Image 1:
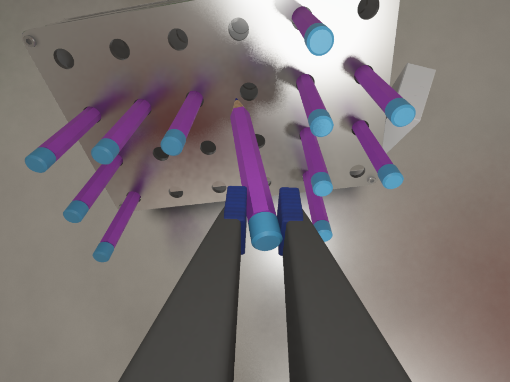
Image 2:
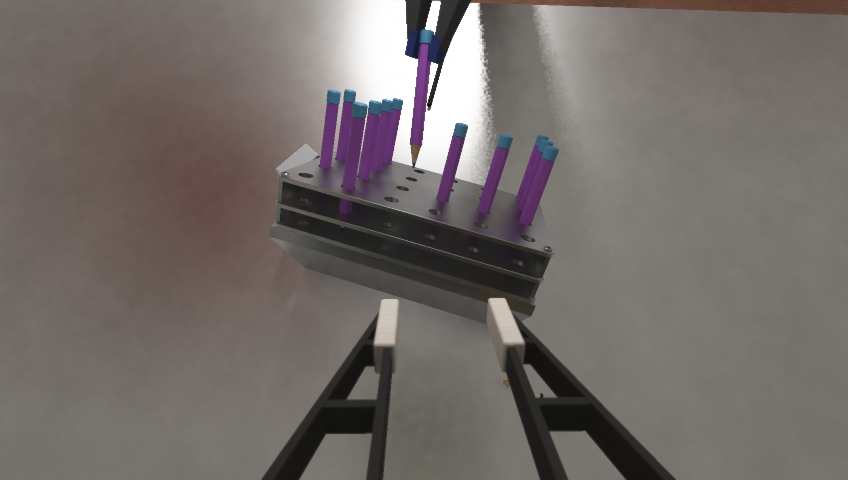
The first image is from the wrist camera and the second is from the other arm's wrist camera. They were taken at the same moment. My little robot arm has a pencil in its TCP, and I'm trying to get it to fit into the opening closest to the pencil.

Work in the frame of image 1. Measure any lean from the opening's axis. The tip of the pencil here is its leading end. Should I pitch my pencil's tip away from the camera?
Yes.
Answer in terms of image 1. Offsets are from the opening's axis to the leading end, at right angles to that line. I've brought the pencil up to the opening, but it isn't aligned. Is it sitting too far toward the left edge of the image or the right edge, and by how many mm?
The left edge, 6.8 mm
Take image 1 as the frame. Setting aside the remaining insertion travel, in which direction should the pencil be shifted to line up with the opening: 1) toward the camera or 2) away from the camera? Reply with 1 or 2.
2
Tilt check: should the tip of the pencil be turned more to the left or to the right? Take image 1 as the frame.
right
